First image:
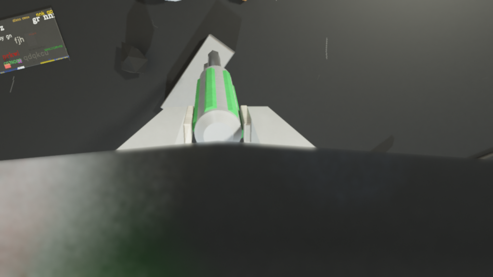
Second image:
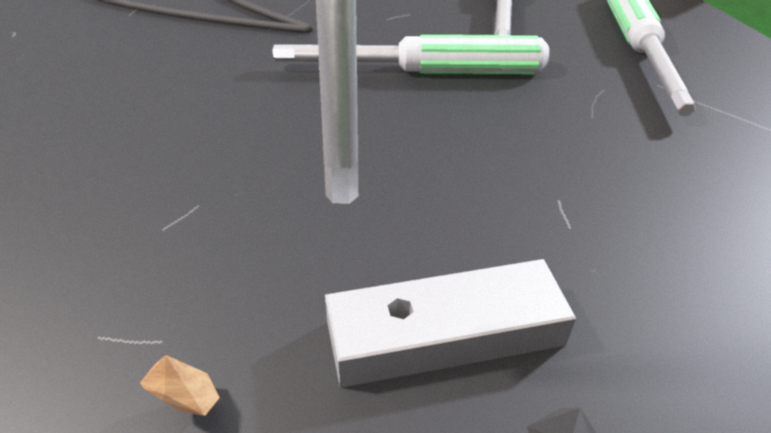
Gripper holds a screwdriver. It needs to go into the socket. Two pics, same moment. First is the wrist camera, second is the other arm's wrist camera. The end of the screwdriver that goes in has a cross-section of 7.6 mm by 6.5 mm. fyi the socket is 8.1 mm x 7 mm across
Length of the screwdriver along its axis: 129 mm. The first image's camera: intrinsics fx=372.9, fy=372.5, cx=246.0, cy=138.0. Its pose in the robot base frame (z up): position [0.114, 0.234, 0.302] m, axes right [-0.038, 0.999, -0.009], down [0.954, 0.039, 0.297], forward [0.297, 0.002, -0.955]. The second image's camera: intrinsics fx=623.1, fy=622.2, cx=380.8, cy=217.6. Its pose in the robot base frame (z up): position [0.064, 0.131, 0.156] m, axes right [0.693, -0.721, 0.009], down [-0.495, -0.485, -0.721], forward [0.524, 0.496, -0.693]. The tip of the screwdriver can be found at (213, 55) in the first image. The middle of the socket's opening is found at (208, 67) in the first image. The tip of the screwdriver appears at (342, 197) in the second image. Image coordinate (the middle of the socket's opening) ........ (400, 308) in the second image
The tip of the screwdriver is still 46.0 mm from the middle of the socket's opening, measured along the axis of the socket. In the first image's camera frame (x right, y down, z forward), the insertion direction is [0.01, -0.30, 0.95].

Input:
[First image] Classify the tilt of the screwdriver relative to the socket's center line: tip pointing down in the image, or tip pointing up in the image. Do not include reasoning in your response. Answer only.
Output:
Up
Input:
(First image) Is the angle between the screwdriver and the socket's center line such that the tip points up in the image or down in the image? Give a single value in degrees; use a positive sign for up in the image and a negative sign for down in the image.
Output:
7
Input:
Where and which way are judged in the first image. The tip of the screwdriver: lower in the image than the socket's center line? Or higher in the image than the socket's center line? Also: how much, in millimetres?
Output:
12.6 mm higher
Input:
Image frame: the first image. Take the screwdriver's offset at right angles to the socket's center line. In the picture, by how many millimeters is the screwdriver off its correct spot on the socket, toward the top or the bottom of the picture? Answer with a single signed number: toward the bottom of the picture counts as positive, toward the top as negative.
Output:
-12.6 mm
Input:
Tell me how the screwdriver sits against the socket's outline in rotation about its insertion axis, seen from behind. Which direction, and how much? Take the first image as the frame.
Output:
Counterclockwise, 16 degrees
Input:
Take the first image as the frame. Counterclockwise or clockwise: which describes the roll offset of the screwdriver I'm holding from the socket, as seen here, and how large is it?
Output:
Counterclockwise, 16°.
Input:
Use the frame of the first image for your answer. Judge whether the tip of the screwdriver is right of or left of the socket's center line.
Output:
Right
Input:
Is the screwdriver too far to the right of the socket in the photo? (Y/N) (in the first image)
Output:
Y
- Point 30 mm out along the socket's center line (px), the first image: (203, 72)
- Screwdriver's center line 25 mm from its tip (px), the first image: (214, 64)
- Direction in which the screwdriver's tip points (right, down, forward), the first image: [-0.09, -0.40, 0.91]
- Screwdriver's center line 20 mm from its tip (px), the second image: (339, 118)
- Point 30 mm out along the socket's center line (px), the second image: (404, 235)
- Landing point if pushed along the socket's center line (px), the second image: (347, 318)
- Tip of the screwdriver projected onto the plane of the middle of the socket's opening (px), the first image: (219, 50)
